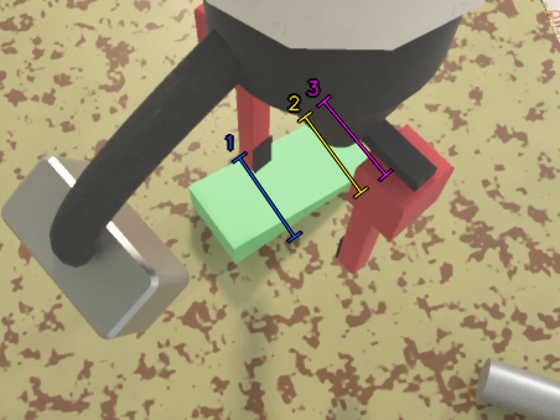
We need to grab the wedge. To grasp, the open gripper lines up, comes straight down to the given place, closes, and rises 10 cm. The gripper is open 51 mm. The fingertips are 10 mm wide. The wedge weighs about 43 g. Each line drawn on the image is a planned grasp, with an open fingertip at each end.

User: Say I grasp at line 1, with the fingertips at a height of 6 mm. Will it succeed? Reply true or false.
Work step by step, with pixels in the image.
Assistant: Open fingertips: (239, 157) and (294, 237)
Way in: clear.
The fingers overlap it by 12 mm from their tips.
Width at the pads: 38 mm
Once gripped, the pads press on it head-on.
Weight: about 43 g
Center of mass: (266, 193), 0 mm horizontally from the middle of where it's gripped
The pads can hold that.
Answer: true
